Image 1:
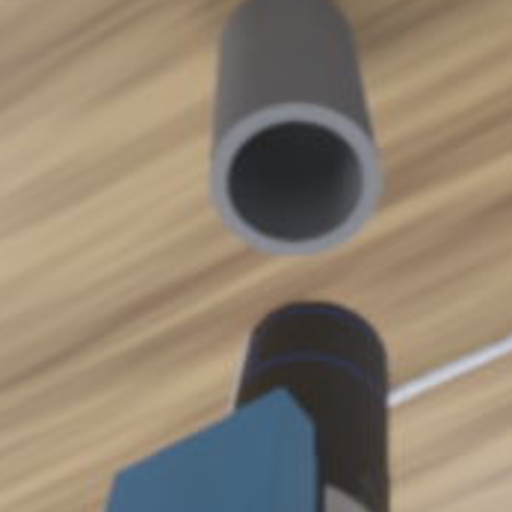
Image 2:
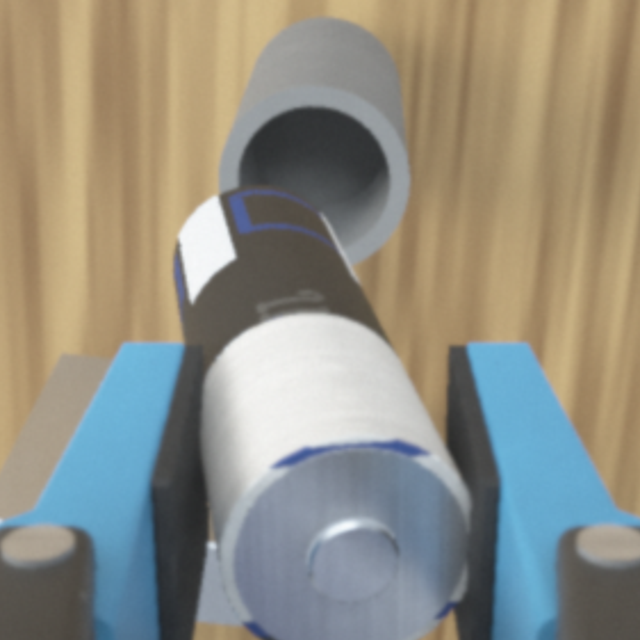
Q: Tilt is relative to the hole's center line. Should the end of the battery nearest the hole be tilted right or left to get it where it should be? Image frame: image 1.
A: left
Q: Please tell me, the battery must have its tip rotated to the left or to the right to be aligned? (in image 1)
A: To the left.
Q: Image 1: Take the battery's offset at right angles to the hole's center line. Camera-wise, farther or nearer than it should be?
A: Farther
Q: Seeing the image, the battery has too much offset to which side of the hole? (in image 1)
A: The right
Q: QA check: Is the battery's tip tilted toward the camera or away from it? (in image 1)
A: The tip is tilted 9° away from the camera.
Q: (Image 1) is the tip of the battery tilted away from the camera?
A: yes
